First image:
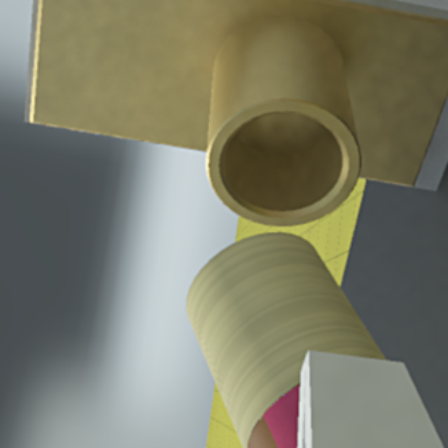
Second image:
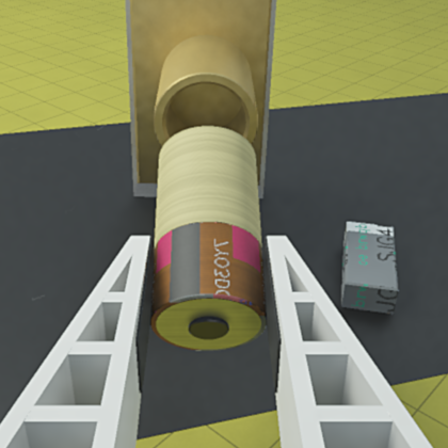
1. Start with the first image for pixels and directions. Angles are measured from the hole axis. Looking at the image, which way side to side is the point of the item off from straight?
Left
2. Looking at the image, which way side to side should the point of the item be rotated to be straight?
Right
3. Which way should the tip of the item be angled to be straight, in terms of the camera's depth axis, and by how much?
Away from the camera, 4°
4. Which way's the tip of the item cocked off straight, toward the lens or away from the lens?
Toward
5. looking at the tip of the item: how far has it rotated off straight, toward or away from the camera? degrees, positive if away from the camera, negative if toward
-4°
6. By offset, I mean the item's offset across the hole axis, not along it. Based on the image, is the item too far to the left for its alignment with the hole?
Yes
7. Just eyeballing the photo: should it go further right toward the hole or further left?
It should go further right.
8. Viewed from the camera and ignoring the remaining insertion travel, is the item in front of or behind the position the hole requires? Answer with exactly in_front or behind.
in_front
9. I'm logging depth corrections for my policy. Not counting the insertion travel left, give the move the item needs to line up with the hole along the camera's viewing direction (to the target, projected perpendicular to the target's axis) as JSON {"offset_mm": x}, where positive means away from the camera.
{"offset_mm": 2}
